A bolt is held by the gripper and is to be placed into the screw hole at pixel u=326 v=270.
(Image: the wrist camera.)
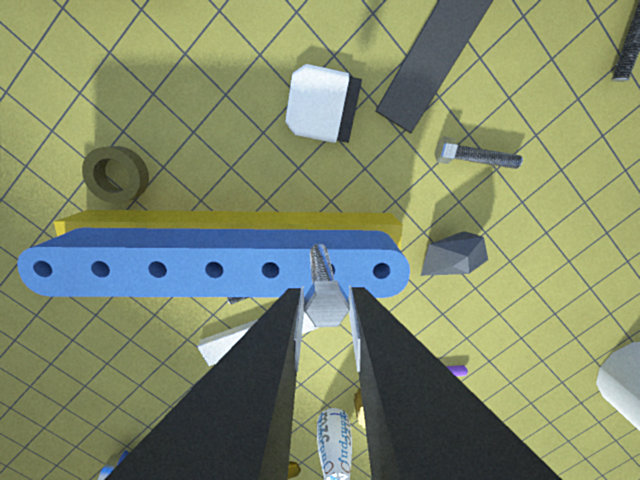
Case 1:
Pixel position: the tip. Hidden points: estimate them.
(318, 251)
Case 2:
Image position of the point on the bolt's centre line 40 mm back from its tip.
(325, 299)
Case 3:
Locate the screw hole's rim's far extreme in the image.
(326, 278)
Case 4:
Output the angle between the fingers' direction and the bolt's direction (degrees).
5 degrees
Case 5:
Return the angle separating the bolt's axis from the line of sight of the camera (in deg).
22 degrees
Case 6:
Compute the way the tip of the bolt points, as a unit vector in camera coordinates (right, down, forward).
[-0.06, -0.34, 0.94]
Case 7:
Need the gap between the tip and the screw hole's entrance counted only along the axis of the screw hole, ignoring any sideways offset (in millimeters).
6 mm
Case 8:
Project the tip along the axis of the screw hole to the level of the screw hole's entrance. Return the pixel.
(318, 246)
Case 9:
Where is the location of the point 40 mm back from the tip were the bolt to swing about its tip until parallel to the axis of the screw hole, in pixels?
(320, 296)
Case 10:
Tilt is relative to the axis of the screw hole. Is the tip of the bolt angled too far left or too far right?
Too far left
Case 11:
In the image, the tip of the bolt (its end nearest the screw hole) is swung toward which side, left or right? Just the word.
left
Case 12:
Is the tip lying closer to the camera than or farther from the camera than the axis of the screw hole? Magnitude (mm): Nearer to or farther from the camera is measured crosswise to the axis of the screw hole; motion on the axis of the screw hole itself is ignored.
closer, 12 mm
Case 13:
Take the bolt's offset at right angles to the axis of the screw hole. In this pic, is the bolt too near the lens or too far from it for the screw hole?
Too near
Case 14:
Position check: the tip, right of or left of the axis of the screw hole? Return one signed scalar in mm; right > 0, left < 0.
-3
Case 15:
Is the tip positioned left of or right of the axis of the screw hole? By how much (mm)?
left, 3 mm
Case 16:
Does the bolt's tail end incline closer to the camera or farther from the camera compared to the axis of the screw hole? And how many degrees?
farther, 1 degree
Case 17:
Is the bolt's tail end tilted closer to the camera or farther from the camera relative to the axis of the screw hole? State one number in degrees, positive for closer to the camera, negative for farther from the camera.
-1
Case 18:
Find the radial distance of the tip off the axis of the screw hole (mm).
12 mm
